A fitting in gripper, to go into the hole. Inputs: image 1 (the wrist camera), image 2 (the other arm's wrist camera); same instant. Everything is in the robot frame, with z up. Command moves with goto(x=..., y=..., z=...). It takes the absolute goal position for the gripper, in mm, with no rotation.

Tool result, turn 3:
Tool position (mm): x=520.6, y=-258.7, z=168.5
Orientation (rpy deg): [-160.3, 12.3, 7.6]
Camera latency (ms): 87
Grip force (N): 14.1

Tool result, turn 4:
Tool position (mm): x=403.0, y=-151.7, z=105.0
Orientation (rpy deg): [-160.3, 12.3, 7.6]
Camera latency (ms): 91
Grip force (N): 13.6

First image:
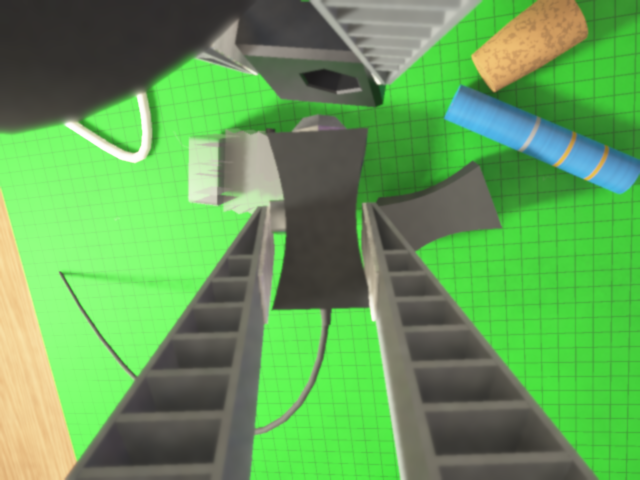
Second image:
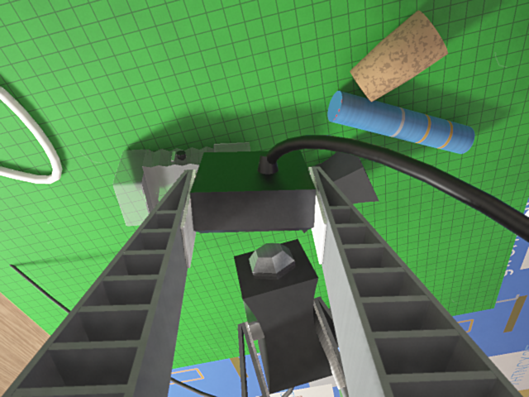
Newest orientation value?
[-160.3, 12.3, 7.6]

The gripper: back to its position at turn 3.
goto(x=520.6, y=-258.7, z=168.5)
